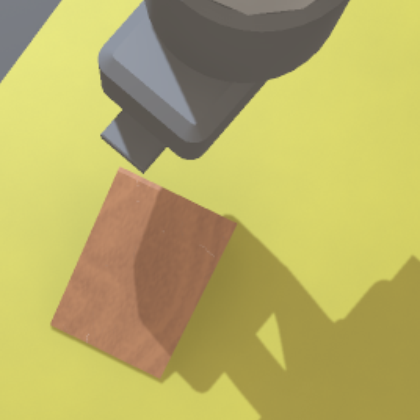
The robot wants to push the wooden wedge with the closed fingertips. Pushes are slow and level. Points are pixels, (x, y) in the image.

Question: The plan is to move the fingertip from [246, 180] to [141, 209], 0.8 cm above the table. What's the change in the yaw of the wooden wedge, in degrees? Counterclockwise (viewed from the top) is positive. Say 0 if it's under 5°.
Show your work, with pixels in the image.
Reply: In the image, it goes mostly left.
The center of mass is at [150, 256].
The push's line passes above the center of mass.
Pushing left, above the center of mass, turns it counterclockwise.
Answer: 17
